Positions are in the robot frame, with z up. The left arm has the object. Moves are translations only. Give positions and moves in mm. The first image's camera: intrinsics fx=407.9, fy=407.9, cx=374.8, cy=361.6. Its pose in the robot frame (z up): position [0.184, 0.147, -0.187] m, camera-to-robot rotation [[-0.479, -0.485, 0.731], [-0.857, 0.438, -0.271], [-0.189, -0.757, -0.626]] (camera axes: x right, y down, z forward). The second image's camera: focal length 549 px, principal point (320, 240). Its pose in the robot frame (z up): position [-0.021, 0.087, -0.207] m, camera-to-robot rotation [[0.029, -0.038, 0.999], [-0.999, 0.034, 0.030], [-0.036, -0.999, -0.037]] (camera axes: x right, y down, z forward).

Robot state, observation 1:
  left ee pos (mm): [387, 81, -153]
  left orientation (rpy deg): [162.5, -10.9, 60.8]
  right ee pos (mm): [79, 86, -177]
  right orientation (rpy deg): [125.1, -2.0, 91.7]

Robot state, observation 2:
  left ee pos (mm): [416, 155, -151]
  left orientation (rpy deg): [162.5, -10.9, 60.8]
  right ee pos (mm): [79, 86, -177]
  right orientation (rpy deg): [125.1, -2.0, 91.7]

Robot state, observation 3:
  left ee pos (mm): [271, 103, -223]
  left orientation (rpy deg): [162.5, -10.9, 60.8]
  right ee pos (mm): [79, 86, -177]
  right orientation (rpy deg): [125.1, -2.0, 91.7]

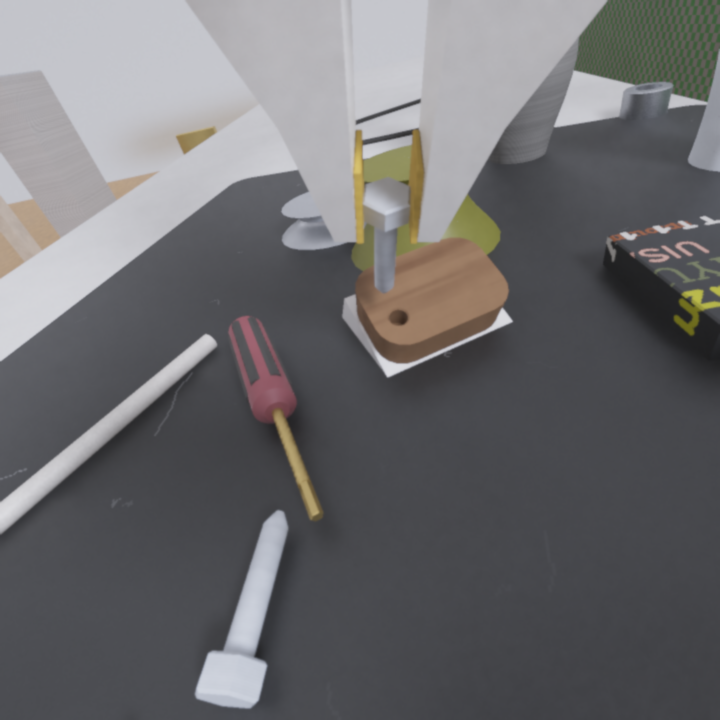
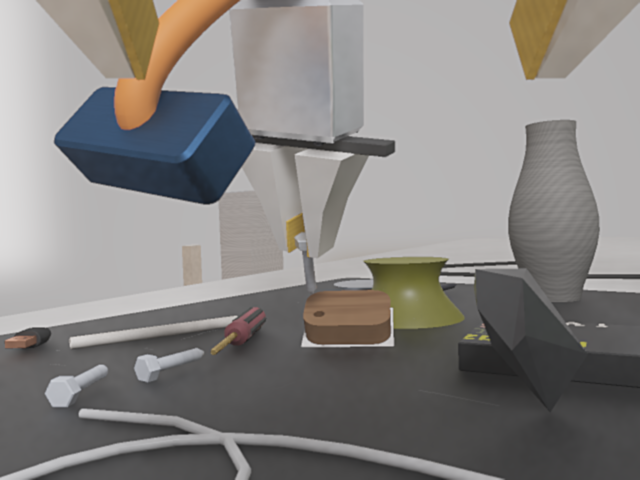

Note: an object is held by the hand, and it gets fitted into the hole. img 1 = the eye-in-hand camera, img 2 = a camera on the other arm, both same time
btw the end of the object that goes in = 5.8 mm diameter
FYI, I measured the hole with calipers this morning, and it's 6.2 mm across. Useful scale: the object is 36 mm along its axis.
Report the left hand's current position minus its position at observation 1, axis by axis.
[-116, 22, -70]
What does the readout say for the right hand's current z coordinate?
-177
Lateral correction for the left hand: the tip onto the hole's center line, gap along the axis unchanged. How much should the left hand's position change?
[-4, -3, -2]
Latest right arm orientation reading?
[125.1, -2.0, 91.7]
